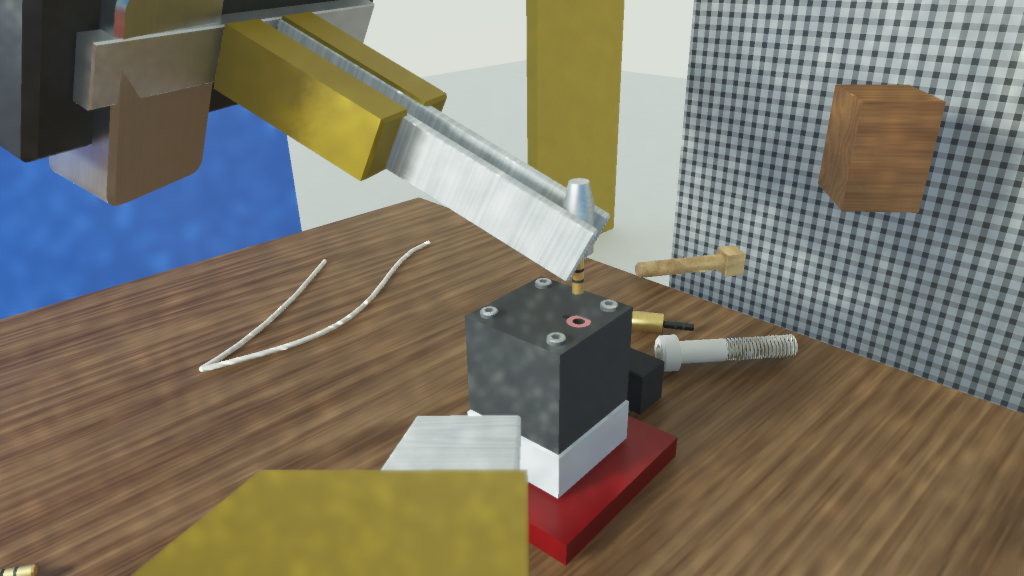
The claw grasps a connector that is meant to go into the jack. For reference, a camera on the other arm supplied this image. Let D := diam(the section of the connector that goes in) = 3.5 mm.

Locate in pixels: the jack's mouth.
(578, 321)

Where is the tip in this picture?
(577, 293)

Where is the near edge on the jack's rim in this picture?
(578, 324)

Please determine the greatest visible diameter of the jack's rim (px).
13

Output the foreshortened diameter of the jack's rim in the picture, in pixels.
6

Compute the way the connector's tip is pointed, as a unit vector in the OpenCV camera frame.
[0.04, 0.89, 0.45]

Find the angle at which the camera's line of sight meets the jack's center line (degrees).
62

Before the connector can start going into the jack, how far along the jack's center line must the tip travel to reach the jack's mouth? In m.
0.0096 m

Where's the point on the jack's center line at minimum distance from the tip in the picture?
(579, 293)

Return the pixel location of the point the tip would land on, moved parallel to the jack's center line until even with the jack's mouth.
(576, 321)

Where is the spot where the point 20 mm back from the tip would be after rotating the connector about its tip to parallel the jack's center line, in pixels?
(579, 231)

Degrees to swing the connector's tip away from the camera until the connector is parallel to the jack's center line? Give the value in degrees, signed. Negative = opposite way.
-1

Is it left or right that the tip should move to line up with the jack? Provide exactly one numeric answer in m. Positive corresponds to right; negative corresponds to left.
+0.0005
